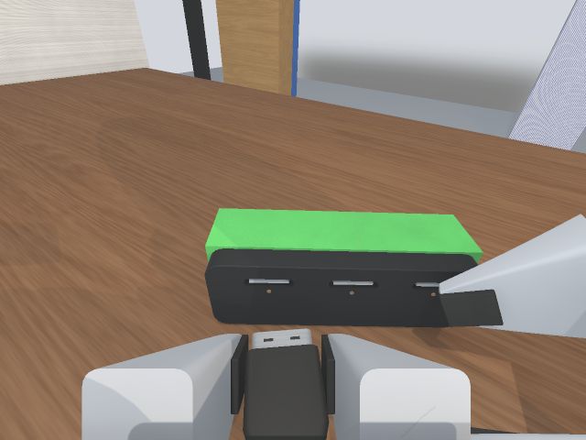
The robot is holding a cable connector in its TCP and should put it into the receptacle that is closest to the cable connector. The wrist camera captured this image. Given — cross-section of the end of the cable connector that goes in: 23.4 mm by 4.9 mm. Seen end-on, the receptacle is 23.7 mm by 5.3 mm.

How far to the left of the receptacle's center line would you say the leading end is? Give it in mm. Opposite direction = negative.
-6.7
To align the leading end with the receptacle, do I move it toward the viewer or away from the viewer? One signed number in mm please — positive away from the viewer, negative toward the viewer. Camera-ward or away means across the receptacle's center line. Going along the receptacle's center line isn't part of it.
-0.9
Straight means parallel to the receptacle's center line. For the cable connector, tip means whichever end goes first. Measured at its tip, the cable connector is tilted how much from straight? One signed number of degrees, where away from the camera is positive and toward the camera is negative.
-4°
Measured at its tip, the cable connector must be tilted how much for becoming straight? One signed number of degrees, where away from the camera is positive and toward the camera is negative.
+4°
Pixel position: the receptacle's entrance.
[268, 283]
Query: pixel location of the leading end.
[281, 333]
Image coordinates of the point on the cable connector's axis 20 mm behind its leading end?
[284, 388]
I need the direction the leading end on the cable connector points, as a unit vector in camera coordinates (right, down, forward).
[-0.08, -0.65, 0.75]
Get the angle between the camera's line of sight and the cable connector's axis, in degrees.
63
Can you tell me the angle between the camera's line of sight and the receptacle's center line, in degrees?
49
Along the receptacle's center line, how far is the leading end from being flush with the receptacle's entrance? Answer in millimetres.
24.5 mm
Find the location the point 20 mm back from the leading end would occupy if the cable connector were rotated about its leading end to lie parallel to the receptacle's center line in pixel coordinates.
[279, 386]
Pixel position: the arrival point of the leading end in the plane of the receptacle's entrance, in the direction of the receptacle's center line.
[283, 285]
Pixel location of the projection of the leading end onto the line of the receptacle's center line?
[264, 331]
